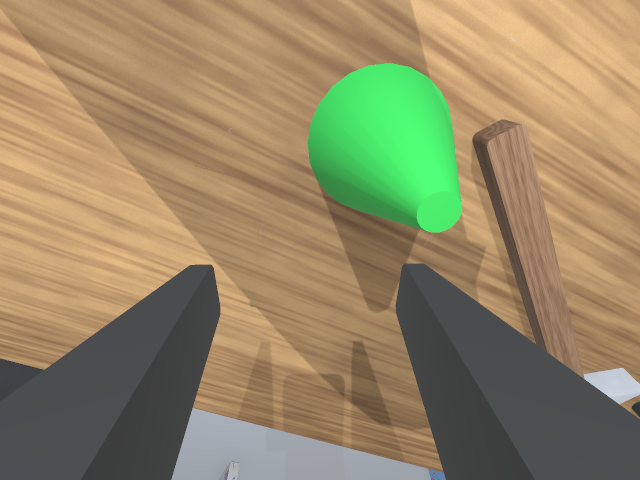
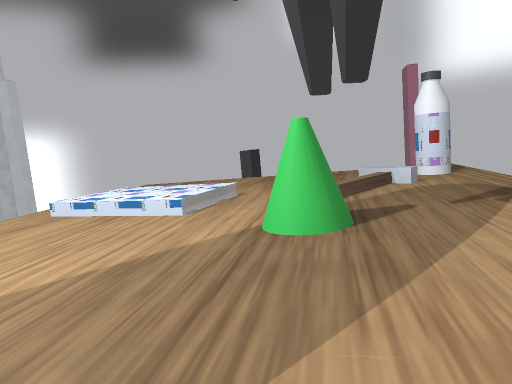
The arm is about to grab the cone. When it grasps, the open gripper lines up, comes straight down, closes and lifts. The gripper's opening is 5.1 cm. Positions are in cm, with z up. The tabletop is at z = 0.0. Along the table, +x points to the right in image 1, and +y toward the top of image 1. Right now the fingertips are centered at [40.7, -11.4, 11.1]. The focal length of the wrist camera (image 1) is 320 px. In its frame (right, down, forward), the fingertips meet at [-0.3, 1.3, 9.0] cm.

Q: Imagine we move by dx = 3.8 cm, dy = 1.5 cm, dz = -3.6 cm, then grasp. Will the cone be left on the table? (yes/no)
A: no

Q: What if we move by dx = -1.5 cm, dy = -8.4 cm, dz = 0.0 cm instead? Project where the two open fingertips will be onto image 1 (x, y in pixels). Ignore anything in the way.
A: [211, 456] and [338, 452]

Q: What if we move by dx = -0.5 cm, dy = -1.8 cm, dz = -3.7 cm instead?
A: [235, 268] and [360, 267]

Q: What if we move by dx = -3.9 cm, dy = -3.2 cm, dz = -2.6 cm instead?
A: [145, 314] and [276, 313]

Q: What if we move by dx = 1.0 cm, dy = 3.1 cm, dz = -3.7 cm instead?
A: [261, 144] and [413, 145]

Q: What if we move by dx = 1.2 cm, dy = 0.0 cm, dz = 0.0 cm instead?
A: [260, 287] and [440, 285]

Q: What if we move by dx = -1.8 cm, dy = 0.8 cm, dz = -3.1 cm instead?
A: [183, 216] and [328, 216]

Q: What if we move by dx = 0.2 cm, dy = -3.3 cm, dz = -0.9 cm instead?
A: [245, 346] and [388, 344]
